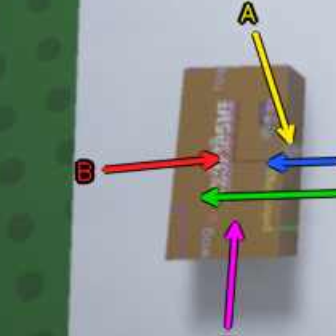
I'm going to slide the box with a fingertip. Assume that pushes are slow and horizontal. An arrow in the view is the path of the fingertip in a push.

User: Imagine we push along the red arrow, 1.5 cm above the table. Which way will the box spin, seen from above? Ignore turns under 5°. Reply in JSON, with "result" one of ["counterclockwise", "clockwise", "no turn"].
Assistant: {"result": "no turn"}
